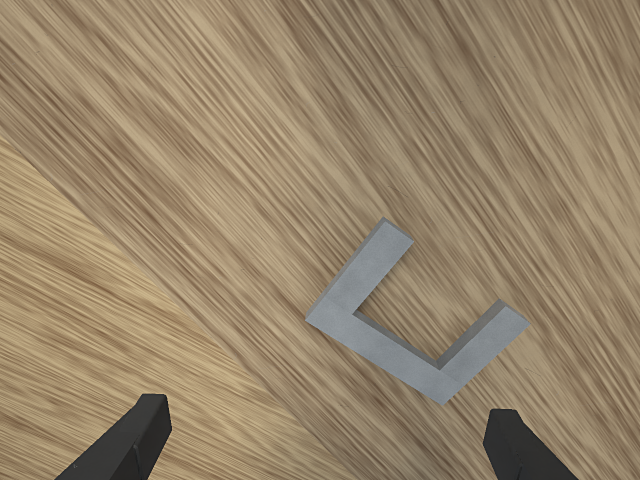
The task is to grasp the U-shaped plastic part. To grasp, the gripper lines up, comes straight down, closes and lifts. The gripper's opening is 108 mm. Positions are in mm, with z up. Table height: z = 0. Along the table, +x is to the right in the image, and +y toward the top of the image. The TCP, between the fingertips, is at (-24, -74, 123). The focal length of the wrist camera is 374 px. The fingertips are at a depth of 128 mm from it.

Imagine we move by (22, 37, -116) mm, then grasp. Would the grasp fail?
Yes.

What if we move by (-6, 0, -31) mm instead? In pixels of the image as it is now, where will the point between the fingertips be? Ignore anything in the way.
(314, 360)

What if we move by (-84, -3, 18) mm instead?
(52, 464)

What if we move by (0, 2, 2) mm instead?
(325, 417)
